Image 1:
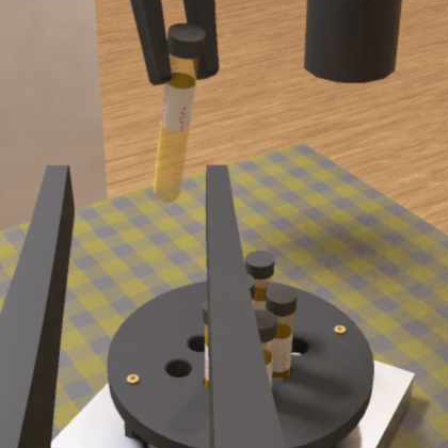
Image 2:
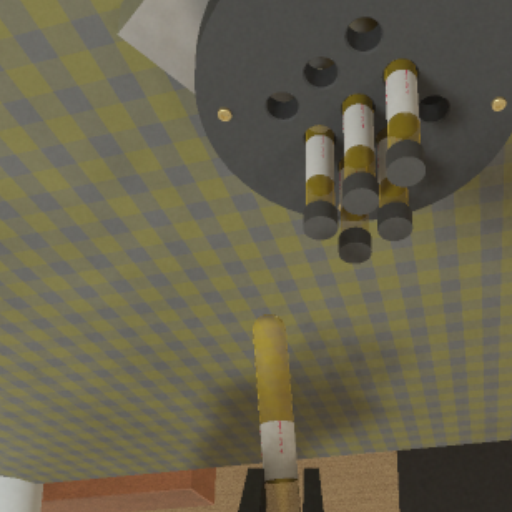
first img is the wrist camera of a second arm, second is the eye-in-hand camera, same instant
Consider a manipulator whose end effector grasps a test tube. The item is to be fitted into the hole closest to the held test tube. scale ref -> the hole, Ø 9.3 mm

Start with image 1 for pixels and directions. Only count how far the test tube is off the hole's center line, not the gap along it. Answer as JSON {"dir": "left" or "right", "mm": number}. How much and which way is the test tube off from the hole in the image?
{"dir": "left", "mm": 3.0}

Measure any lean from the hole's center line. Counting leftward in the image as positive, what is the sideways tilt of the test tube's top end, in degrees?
-7°

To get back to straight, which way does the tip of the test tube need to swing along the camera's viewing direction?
Toward the camera

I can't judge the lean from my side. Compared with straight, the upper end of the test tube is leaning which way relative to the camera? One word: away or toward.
toward
